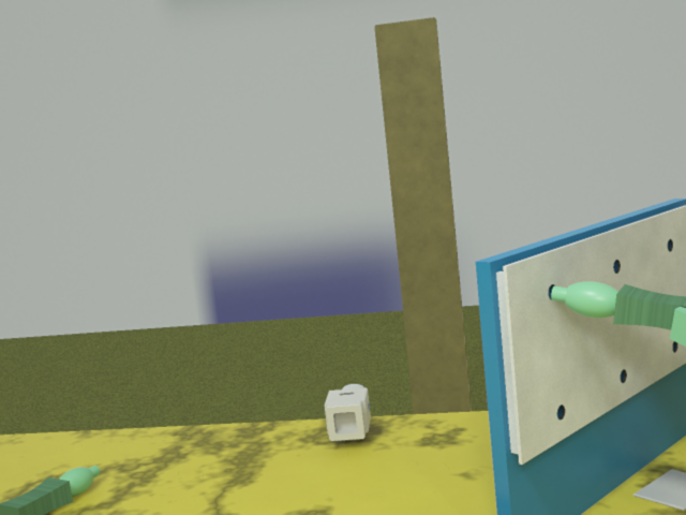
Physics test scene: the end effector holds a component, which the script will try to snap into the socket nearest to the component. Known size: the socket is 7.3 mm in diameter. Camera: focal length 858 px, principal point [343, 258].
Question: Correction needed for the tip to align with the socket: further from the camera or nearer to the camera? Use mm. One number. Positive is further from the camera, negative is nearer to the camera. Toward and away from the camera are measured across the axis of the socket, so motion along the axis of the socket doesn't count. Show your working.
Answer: Tip at [553, 293], socket at [552, 292]
Gap along the axis ≈ 1.2 mm
Pushed straight in, it lands at [551, 293]
Its miss has a component of 1.3 px nearer to the camera
Scale that way ≈ 1.19 px/mm
Offset = 1.3 / 1.19 = 1.1 mm
Answer: 1.1
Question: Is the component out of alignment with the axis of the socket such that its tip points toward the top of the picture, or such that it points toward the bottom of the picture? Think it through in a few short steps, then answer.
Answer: Tip at [553, 293]
30 mm back along its center line: [620, 304]
If it were straight, that would be at [614, 297]
The difference has a component of 5.8 px toward the bottom of the picture
At about 2.3 px/mm, that's 5.8 / 2.3 = 2.5 mm
Its tail end leans asin(2.5 / 30) = 5° that way, so its tip points toward the top of the picture
Answer: Up
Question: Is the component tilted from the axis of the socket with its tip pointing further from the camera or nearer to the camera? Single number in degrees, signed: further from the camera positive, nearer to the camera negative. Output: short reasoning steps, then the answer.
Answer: If it were straight, the component would be seen about 58° from end-on
It's seen about 77° from end-on
Its tail end leans 77 - 58 = 19° further from the camera, so its tip points nearer to the camera
Answer: -19
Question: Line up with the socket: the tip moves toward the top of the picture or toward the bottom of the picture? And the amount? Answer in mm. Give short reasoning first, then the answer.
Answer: Tip at [553, 293], socket at [552, 292]
Gap along the axis ≈ 1.2 mm
Pushed straight in, it lands at [551, 293]
Its miss has a component of 1.0 px toward the bottom of the picture
Scale that way ≈ 2.19 px/mm
Offset = 1.0 / 2.19 = 0.5 mm
Answer: Up, 0.5 mm
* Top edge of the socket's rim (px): [553, 284]
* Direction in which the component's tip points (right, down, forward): [-0.88, -0.14, 0.46]
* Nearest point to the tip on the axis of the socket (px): [554, 292]
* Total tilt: 19 degrees
